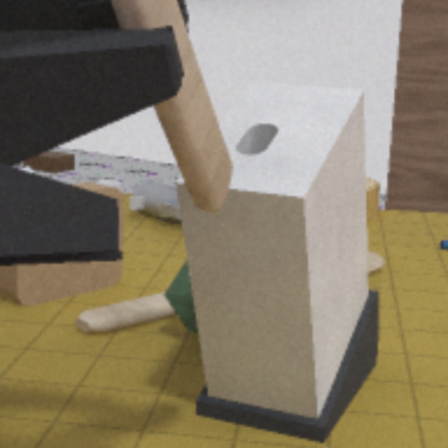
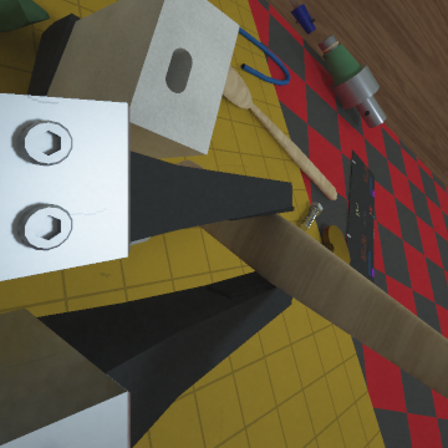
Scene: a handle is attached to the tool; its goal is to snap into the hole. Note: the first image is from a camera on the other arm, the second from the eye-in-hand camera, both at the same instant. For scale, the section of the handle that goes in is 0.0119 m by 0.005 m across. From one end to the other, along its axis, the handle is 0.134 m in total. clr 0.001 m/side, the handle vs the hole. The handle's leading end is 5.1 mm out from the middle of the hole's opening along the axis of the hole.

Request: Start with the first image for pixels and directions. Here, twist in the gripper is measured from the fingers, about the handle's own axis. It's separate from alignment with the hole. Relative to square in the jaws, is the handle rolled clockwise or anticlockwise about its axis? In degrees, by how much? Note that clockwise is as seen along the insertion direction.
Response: clockwise, 22.4°

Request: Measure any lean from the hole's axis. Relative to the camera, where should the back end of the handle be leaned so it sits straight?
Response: Away from the camera

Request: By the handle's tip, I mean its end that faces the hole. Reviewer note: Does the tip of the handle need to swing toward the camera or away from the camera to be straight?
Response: The tip needs to swing 20.3° toward the camera.

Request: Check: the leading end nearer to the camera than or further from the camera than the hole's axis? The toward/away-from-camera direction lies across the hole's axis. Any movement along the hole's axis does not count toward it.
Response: nearer

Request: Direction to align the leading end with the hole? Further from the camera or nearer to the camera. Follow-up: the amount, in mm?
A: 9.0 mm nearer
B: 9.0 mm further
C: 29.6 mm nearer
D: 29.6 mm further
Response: D

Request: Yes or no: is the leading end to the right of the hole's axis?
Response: no

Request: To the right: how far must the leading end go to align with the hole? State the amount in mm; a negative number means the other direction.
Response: 8.9

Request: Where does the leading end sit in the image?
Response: [218, 196]

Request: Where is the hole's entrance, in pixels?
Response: [257, 138]

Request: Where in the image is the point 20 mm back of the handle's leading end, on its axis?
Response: [191, 126]

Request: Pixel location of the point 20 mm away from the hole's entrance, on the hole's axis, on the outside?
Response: [249, 52]

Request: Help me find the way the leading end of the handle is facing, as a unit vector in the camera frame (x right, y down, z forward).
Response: [0.24, 0.56, 0.79]

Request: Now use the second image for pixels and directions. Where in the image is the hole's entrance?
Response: [179, 70]

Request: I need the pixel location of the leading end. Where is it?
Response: [172, 175]

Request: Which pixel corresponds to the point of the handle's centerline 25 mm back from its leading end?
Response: [224, 212]

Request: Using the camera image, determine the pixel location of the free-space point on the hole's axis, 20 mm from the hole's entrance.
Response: [226, 57]

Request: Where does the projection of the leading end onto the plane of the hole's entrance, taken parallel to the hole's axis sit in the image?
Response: [161, 176]

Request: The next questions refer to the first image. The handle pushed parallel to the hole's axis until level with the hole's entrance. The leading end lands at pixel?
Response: [221, 219]

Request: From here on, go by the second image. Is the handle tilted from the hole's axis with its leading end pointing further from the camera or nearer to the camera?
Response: further
